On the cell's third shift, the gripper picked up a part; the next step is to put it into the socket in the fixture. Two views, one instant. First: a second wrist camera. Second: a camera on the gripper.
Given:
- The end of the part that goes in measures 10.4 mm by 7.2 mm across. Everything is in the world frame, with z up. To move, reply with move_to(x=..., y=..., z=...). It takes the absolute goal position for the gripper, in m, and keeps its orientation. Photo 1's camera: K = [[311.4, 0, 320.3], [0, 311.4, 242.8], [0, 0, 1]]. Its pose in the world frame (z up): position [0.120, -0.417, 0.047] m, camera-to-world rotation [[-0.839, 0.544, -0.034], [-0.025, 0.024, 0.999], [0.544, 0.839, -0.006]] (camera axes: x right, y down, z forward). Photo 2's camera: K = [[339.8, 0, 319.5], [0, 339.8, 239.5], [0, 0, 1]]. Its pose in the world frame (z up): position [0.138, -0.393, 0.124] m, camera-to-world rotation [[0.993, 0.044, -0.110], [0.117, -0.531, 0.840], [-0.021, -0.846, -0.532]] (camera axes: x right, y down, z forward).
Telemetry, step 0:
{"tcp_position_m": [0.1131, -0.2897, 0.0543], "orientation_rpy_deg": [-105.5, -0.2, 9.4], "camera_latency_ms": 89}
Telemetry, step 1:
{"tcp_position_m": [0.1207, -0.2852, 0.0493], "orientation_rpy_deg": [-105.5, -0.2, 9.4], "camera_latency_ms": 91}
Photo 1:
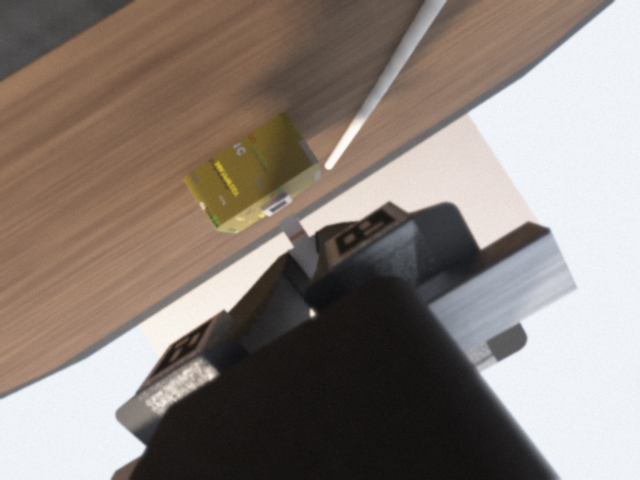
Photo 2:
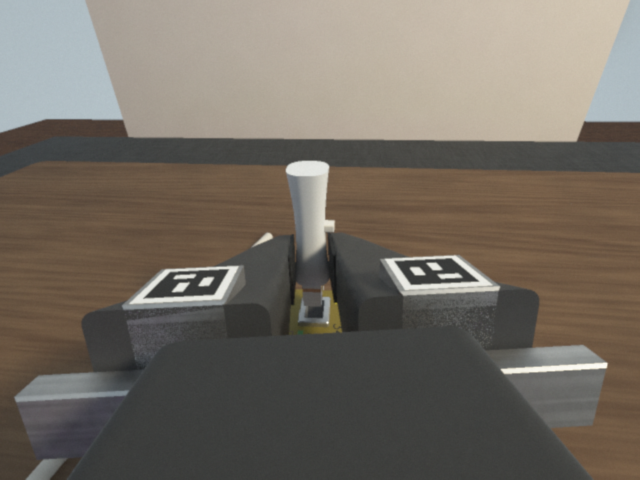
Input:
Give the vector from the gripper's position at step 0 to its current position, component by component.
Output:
[0.0076, 0.0045, -0.0050]

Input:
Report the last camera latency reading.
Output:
91 ms

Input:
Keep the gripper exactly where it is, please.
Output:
move_to(x=0.1207, y=-0.2852, z=0.0493)
